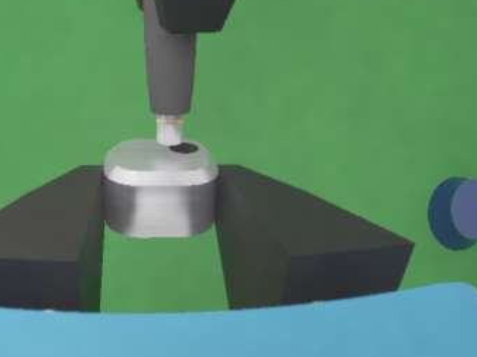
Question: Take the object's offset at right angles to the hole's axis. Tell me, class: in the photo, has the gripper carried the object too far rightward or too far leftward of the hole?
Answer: It has carried it too far leftward.

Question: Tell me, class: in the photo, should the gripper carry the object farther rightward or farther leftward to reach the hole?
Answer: It should carry it farther rightward.
